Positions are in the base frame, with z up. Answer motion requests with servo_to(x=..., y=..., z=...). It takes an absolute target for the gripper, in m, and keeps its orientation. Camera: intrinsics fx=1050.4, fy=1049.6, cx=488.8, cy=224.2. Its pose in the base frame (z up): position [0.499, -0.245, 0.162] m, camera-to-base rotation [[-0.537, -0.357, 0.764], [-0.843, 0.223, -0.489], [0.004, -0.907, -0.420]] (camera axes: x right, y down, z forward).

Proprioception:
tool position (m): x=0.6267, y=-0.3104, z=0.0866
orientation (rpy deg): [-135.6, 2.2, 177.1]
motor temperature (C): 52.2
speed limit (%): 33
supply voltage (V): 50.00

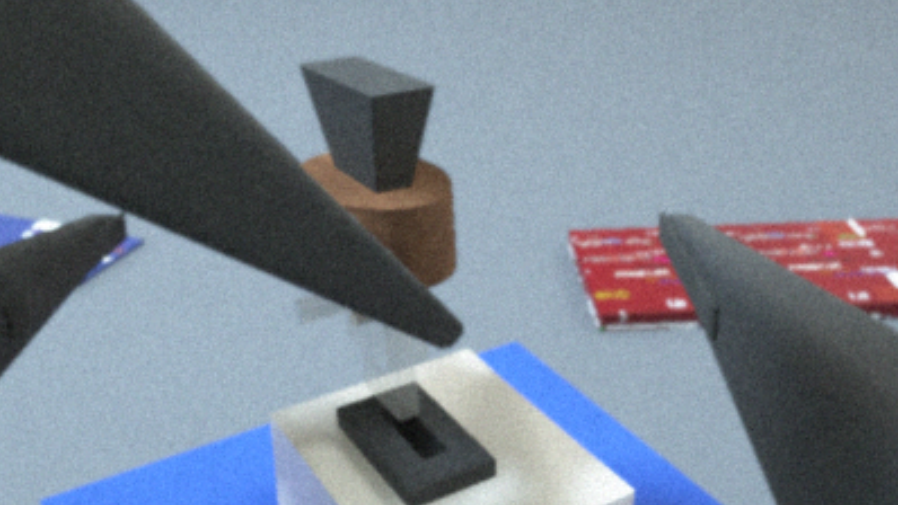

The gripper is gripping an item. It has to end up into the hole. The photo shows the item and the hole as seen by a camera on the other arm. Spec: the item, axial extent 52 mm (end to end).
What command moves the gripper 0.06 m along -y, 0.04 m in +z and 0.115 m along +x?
servo_to(x=0.7417, y=-0.3704, z=0.1266)
